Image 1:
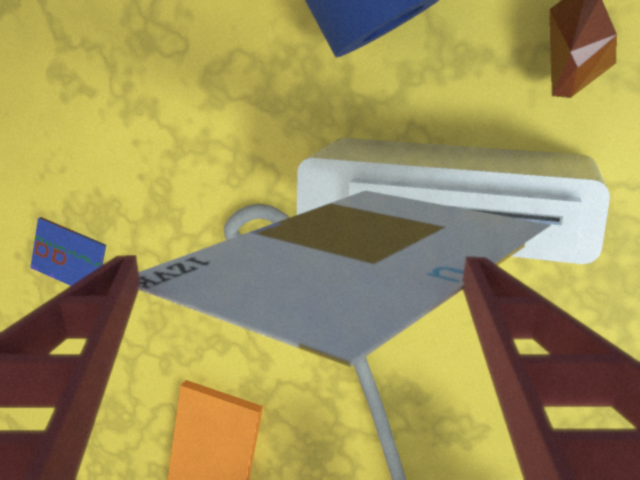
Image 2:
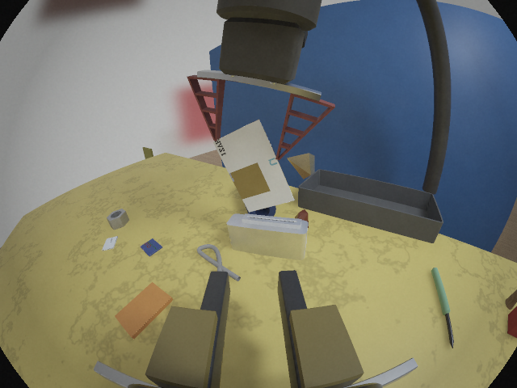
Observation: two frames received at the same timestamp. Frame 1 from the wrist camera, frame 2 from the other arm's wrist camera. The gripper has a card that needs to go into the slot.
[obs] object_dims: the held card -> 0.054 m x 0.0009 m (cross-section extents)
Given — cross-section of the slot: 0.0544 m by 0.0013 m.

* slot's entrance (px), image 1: (459, 211)
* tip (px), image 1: (451, 207)
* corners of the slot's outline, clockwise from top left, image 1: (368, 200), (556, 218), (555, 222), (368, 204)
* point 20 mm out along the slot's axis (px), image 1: (451, 231)
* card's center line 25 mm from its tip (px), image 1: (402, 230)
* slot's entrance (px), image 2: (271, 219)
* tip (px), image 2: (270, 206)
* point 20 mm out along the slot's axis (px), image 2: (270, 203)
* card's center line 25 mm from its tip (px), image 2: (260, 186)
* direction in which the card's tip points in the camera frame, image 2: [0.41, 0.85, 0.32]
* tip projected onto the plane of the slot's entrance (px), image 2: (271, 216)
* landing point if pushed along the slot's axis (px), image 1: (456, 195)
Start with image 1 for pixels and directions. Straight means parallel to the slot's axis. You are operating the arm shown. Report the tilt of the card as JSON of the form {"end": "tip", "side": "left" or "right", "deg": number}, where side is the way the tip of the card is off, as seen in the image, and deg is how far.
{"end": "tip", "side": "right", "deg": 19.5}
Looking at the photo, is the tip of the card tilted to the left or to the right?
To the right.
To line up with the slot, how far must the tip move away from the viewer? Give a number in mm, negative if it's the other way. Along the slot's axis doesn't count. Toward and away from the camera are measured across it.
+4
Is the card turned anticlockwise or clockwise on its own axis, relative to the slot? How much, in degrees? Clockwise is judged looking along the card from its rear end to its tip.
0.6° anticlockwise
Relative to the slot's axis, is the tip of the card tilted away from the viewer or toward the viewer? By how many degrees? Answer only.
7.1° toward
